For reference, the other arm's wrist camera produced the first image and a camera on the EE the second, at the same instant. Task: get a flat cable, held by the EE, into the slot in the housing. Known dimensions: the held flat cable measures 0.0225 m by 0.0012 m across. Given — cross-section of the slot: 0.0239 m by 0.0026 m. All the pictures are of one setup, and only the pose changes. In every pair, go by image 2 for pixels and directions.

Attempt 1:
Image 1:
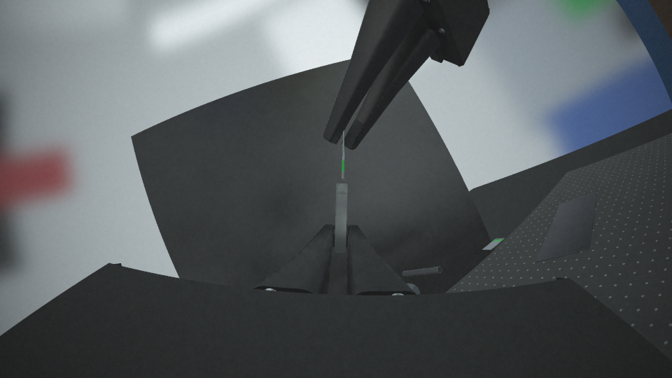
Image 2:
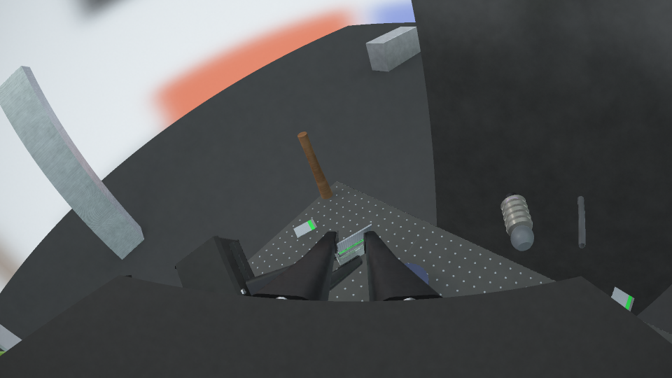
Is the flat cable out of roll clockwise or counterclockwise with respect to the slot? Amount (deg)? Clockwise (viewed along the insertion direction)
0.0°
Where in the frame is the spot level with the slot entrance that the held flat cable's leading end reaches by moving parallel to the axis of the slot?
(354, 247)
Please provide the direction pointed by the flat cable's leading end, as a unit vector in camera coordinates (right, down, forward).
[0.05, 0.39, 0.92]
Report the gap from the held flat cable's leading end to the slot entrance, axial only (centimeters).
0.29 cm

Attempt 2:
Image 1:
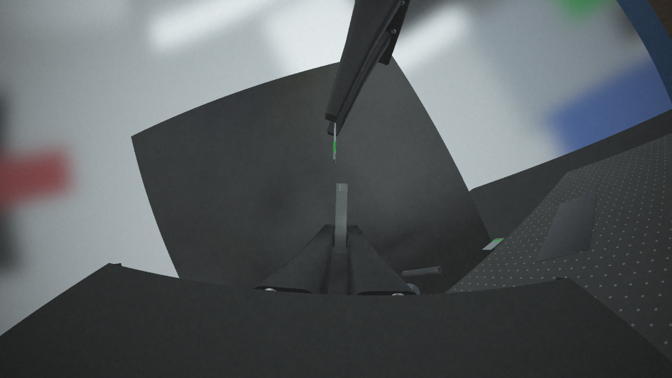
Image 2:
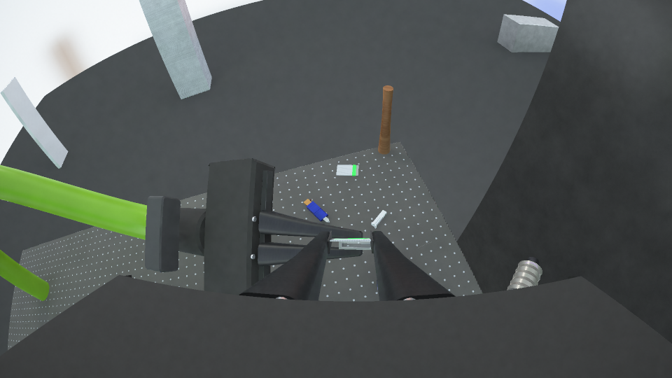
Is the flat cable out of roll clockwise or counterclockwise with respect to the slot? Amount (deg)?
Counterclockwise, 1.9°
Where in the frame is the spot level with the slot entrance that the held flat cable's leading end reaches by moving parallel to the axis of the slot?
(353, 238)
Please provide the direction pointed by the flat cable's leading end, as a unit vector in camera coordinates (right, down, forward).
[0.08, 0.17, 0.98]
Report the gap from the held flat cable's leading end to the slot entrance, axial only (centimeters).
1.27 cm
